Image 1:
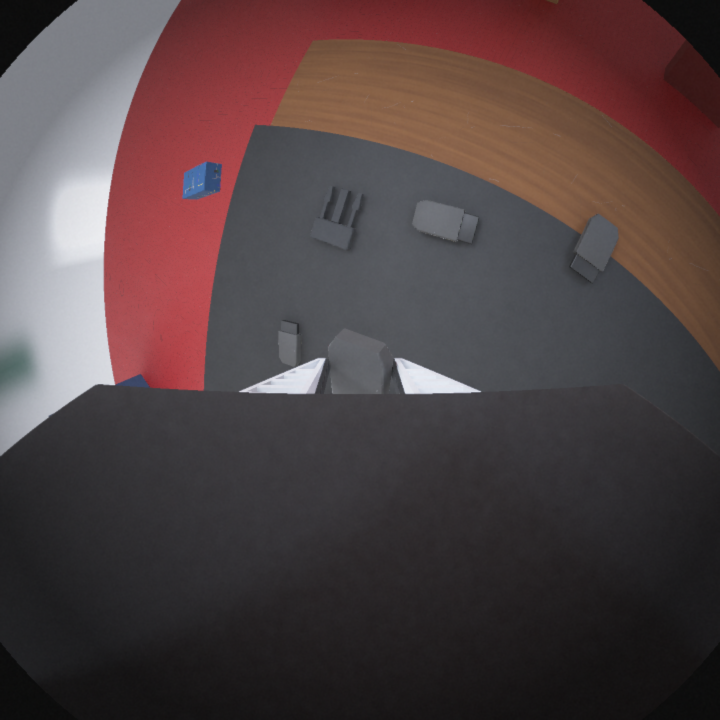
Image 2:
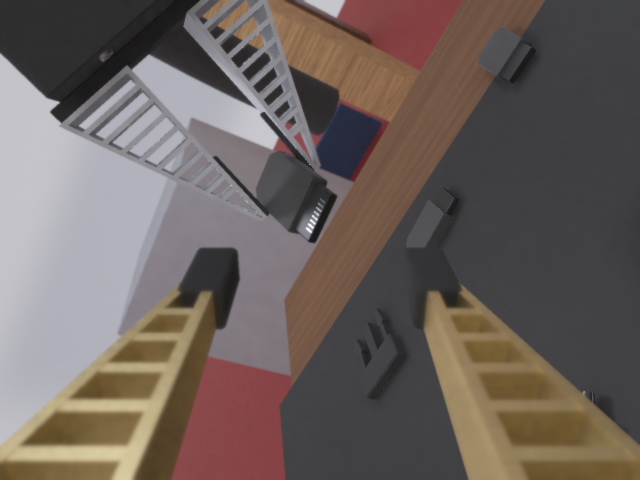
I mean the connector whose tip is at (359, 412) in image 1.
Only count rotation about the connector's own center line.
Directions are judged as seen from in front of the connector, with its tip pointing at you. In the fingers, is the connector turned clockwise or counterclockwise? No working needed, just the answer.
counterclockwise

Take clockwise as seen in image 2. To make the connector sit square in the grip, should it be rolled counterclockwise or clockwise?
clockwise
